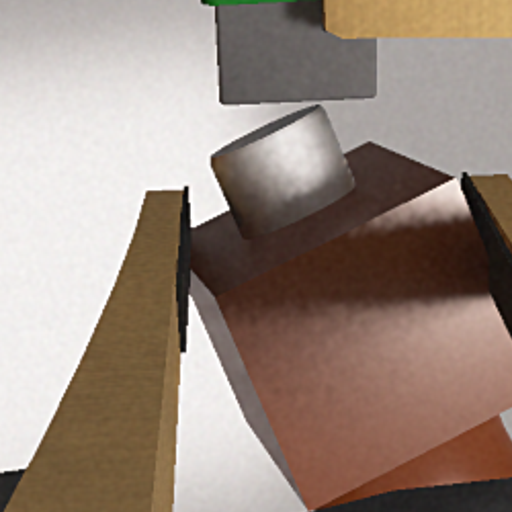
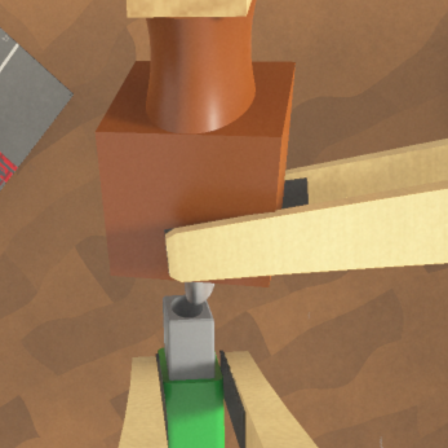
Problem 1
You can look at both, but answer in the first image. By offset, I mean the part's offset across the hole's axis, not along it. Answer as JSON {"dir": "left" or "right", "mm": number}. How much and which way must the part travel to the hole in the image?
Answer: {"dir": "right", "mm": 3.7}
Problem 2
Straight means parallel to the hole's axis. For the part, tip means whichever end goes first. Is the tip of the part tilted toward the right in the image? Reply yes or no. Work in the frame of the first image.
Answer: no
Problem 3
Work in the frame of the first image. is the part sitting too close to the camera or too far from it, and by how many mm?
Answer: too close to the camera, 3.2 mm
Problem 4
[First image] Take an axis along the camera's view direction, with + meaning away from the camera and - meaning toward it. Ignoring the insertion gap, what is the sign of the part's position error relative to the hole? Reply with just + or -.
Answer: -
